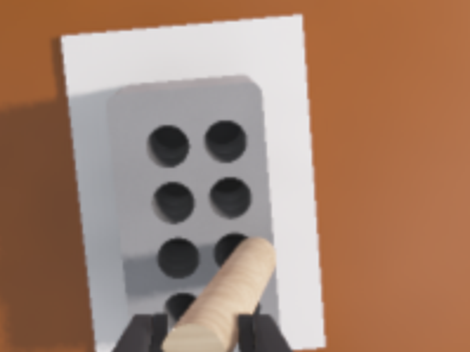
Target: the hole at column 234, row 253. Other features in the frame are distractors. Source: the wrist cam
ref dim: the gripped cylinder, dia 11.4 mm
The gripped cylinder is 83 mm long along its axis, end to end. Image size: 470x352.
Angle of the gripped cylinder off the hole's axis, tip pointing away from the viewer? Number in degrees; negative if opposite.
6

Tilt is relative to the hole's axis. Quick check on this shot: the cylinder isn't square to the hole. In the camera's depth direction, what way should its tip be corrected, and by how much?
Toward the camera, 6°

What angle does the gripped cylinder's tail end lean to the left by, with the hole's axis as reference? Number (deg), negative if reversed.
10

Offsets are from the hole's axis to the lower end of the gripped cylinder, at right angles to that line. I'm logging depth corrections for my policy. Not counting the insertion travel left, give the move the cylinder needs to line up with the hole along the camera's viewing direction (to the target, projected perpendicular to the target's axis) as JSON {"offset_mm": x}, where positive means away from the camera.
{"offset_mm": -1}

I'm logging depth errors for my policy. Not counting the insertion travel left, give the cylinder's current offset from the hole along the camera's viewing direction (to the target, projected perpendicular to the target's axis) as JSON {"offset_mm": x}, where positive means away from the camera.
{"offset_mm": 1}
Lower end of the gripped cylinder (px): (255, 257)
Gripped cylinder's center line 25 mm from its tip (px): (242, 278)
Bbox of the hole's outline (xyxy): [213, 232, 256, 274]
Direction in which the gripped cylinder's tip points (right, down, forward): [0.19, -0.07, 0.98]
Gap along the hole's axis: 3 mm
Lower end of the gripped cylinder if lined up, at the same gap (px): (235, 256)
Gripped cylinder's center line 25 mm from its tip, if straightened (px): (262, 286)
